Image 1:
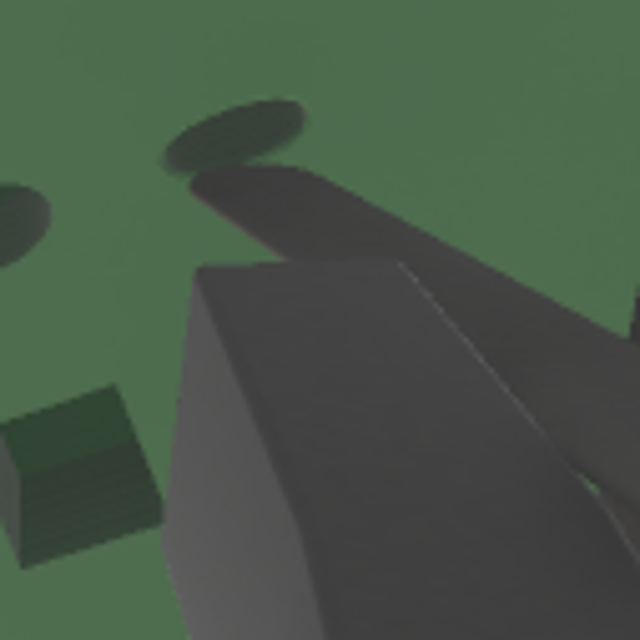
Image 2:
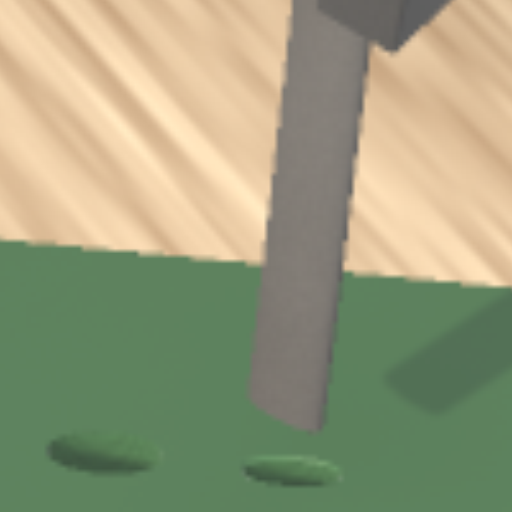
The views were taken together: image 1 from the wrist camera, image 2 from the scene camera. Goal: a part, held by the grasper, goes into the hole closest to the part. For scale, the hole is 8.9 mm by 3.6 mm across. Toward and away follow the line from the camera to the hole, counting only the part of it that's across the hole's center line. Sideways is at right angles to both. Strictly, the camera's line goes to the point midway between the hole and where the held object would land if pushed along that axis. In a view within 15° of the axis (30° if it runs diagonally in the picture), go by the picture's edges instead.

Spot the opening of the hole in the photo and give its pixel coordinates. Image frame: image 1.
(235, 137)
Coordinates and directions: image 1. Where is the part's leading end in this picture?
(259, 188)
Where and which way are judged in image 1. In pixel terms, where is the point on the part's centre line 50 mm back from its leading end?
(523, 350)
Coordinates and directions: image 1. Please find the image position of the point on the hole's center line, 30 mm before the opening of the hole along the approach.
(285, 283)
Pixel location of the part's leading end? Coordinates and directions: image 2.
(285, 412)
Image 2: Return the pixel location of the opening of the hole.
(291, 470)
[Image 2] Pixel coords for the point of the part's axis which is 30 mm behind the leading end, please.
(318, 132)
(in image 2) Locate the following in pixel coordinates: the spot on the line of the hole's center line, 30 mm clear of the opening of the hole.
(266, 205)
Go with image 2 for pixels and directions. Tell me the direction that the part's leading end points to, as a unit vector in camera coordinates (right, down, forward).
[-0.17, 0.82, 0.54]
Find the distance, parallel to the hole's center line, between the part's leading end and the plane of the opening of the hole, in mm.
7.9 mm
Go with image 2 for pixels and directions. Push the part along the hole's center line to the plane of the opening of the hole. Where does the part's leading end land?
(291, 480)
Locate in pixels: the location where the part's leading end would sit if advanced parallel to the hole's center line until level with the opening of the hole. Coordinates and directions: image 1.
(247, 154)
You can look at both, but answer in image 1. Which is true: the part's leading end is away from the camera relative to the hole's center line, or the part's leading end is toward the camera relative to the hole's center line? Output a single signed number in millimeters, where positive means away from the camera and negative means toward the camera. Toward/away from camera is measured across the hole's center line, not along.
+1.3
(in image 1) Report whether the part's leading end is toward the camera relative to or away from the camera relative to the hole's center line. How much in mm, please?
away, 1.3 mm
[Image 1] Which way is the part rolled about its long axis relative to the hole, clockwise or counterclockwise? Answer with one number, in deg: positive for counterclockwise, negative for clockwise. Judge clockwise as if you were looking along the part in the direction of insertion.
-24
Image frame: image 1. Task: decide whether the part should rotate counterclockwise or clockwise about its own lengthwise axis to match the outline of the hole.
counterclockwise
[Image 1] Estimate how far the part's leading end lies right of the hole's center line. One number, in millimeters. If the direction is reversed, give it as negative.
+0.4
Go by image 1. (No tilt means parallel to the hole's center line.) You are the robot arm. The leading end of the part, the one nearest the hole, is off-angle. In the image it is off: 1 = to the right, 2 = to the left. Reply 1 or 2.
2
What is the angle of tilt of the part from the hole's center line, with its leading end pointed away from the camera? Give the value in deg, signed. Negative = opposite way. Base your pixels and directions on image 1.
+5
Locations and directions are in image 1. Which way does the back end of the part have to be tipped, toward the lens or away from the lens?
Away from the lens
